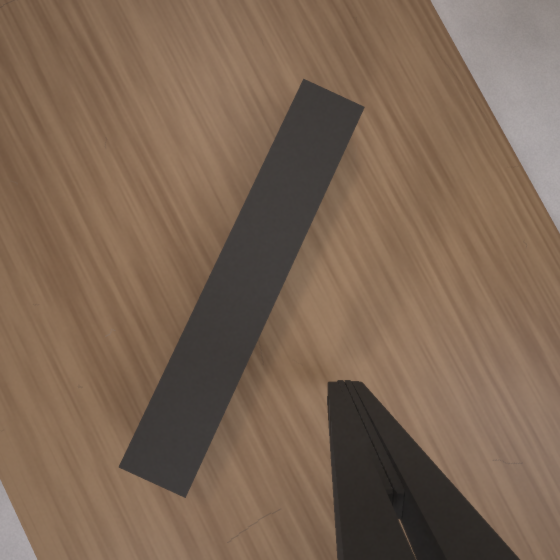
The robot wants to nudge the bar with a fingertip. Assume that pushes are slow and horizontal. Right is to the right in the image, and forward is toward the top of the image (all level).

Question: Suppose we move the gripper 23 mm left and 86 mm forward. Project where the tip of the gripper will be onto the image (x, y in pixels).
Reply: [278, 149]

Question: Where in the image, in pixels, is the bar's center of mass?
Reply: [249, 280]

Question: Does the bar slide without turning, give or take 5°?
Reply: No

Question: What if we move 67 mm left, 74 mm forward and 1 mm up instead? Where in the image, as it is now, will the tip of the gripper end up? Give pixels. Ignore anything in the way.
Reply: [153, 178]
